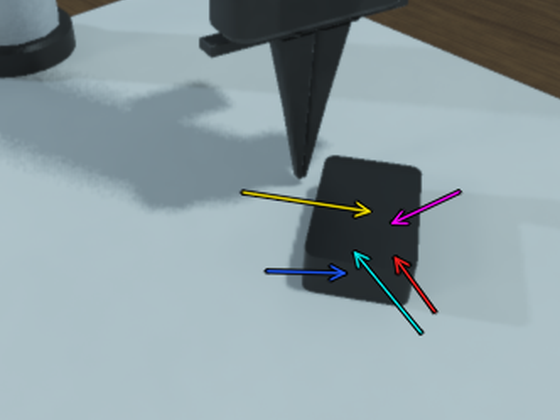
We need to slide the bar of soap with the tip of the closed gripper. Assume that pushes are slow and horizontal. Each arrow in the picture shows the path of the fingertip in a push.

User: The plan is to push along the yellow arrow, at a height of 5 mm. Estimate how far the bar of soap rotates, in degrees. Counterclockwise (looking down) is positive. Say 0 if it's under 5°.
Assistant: -31

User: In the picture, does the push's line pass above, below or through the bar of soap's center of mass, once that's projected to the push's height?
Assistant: Above it

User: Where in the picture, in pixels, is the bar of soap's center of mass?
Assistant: (364, 225)

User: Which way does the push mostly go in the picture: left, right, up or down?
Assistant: right
